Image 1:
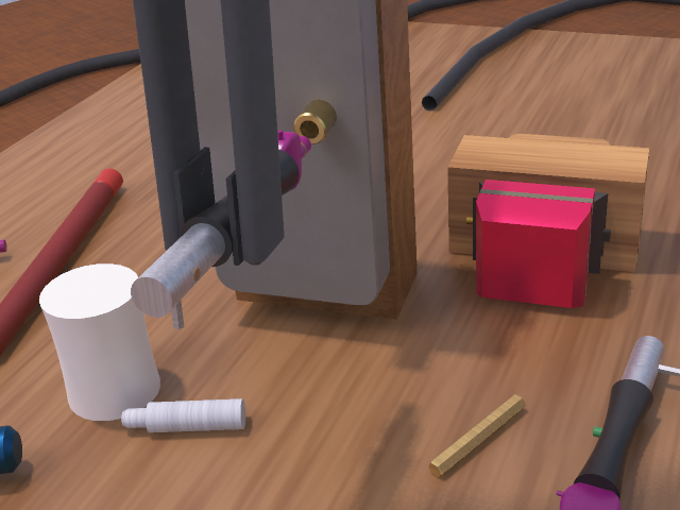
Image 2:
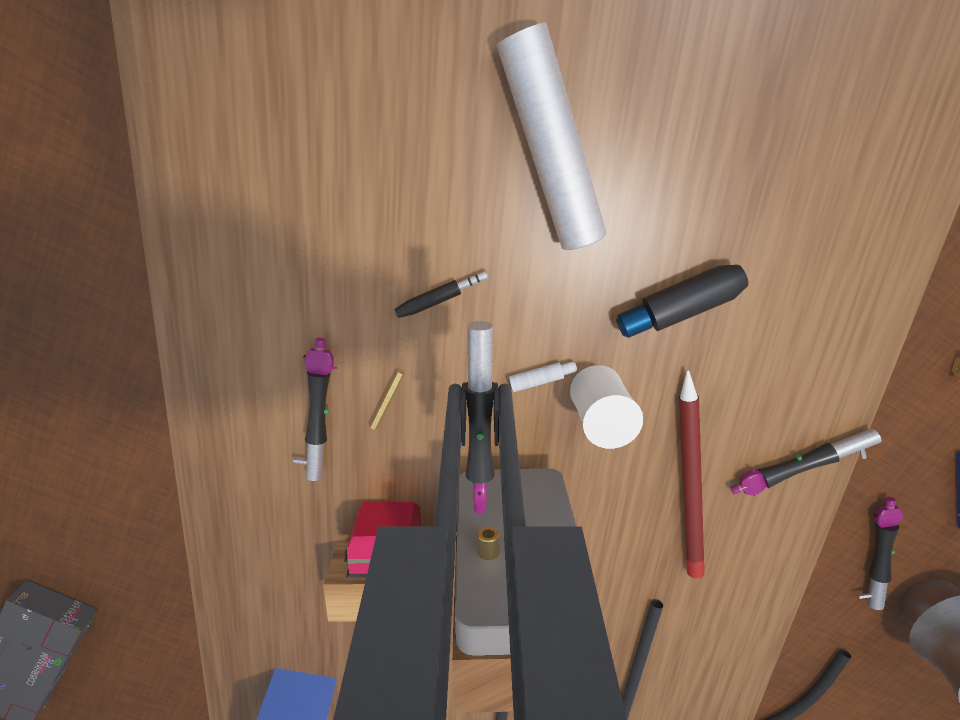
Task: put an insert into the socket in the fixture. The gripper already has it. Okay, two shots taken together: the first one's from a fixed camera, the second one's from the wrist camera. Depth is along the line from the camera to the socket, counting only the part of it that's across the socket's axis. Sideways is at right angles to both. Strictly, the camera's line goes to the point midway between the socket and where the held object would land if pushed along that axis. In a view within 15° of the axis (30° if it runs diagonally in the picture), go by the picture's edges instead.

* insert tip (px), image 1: [302, 144]
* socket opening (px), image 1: [309, 129]
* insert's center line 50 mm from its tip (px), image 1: [207, 240]
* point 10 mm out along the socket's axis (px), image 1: [295, 147]
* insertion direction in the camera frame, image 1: [0.30, -0.52, 0.80]
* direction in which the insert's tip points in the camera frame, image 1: [0.32, -0.45, 0.84]
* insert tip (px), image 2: [479, 510]
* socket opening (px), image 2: [488, 533]
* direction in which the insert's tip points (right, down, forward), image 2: [0.00, 0.90, 0.44]
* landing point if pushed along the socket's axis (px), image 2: [480, 538]
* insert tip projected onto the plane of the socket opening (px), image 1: [320, 121]
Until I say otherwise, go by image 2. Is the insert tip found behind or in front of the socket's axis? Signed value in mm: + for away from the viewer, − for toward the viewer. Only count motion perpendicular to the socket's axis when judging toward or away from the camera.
-2.2
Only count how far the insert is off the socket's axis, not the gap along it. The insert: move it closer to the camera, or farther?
Farther
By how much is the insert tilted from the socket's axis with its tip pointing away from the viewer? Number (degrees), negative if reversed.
4
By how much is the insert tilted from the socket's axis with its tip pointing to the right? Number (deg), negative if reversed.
-1
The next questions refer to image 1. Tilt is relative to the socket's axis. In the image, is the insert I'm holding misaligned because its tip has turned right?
Yes
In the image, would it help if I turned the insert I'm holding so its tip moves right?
No
